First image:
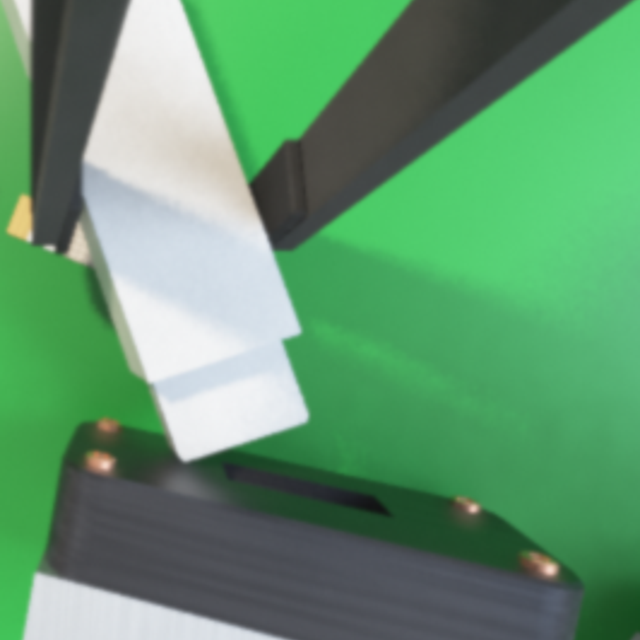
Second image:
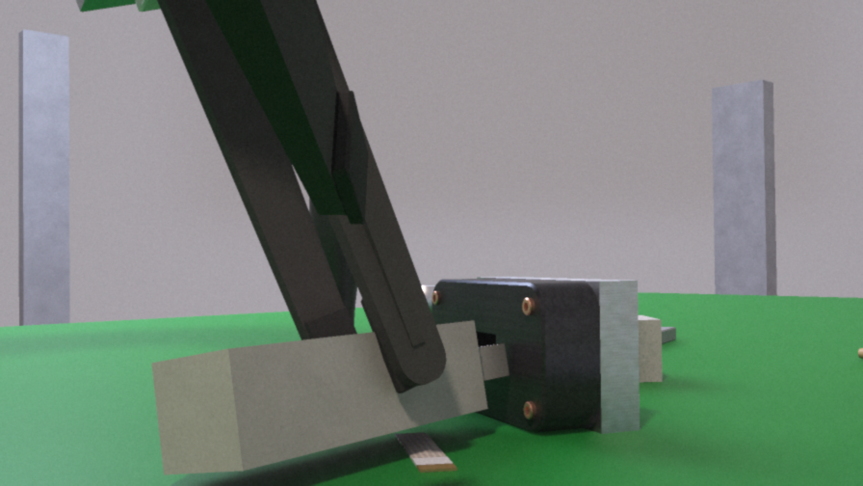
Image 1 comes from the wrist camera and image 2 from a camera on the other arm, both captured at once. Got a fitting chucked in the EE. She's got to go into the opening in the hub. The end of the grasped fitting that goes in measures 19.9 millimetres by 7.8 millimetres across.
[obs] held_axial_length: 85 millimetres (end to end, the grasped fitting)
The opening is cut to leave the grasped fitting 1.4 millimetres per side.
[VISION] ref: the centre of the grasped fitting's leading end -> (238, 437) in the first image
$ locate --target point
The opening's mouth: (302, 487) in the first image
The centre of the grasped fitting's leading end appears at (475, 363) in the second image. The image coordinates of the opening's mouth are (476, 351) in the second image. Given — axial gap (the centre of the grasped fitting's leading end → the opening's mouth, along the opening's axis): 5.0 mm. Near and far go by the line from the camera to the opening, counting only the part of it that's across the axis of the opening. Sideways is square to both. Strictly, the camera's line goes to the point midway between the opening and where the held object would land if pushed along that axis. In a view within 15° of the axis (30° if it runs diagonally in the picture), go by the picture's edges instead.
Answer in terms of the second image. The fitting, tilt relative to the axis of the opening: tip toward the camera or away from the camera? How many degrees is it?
29° away

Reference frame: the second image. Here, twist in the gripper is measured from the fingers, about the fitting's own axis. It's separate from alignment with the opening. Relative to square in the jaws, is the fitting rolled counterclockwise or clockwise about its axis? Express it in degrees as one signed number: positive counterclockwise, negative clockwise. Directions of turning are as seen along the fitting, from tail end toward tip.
-3

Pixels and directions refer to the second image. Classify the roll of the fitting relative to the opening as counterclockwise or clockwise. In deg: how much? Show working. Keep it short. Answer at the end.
Across its tip, its midline runs from (473, 348) to (478, 378)
Matched to the opening, that would run from (475, 348) to (476, 378)
So it's rolled about 10° counterclockwise
Answer: 10° counterclockwise

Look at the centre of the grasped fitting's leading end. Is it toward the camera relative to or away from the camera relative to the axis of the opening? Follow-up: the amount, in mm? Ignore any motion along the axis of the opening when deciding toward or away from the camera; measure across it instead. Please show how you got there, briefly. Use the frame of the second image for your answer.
The second image: tip at (475, 363), opening at (476, 351)
The first image: tip at (238, 437), opening at (302, 487)
Let g be the gap along the axis, d the offset away from the second image's camera, and s the offset downward in the second image
s ≈ 3.0 mm
In the second image it looks 0.4 mm out along the axis: 0.9 g + 0.43 d = 0.4
In the first image it looks -10.1 mm across the axis (right is positive): 0.94 d - 0.33 s = -10.1
Solving: g = 5.1 mm, d = -9.7 mm
Answer: 9.7 mm toward

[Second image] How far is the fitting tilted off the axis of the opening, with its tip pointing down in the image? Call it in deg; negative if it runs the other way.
-4

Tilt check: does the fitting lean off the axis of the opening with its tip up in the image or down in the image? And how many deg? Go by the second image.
4° up
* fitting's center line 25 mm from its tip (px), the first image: (183, 283)
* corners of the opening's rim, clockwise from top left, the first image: (221, 461), (374, 495), (395, 518), (227, 479)
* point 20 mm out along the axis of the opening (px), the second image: (405, 355)
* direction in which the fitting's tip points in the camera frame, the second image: [0.62, 0.00, 0.79]
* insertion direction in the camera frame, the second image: [0.92, 0.00, 0.38]
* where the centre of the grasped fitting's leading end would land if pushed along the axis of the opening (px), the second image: (493, 362)
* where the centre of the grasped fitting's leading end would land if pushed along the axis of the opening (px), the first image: (232, 469)

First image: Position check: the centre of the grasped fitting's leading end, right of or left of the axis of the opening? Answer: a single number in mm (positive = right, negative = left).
-10.1

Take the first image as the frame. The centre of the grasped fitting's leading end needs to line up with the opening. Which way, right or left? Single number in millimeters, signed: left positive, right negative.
-10.1
